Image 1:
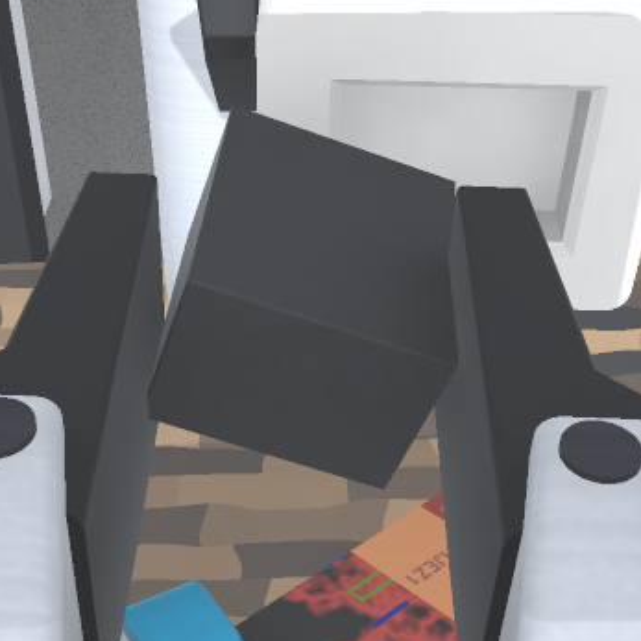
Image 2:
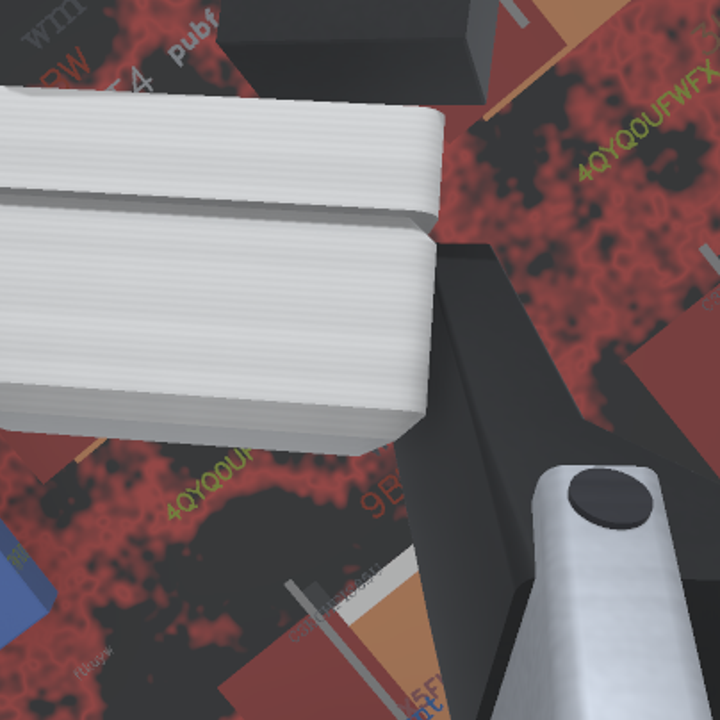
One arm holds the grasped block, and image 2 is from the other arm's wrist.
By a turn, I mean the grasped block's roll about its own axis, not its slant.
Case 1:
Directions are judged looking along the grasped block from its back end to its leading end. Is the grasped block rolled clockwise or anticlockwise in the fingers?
clockwise
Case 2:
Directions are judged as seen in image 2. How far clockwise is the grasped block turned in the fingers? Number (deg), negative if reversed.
-17
